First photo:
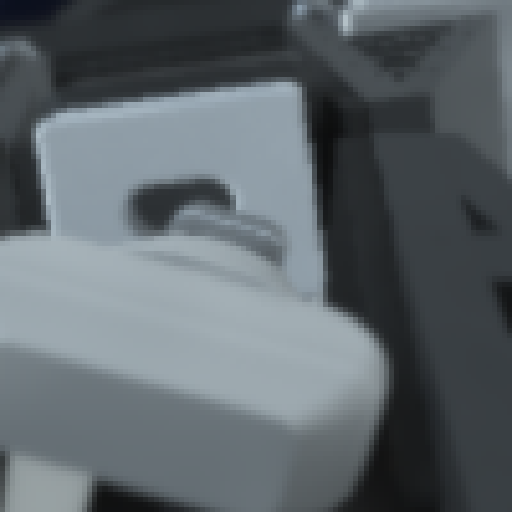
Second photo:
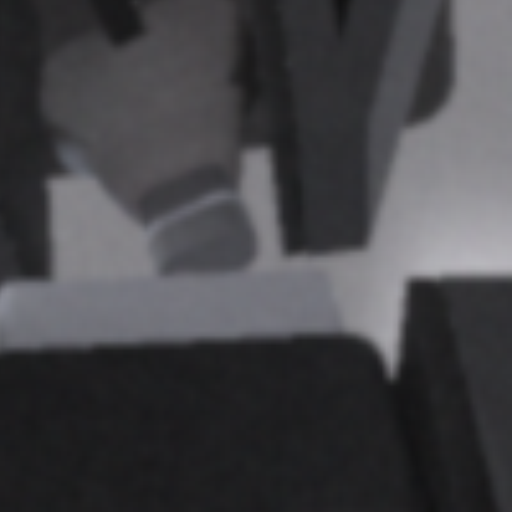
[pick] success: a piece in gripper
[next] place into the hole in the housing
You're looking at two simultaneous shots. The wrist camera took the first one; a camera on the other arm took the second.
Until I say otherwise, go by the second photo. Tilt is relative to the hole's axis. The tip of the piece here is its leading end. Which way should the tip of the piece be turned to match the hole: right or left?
Left
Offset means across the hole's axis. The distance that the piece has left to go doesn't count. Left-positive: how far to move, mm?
3.8 mm
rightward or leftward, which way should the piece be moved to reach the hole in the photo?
leftward
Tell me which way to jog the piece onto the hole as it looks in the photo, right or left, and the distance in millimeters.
Left, 3.8 millimeters
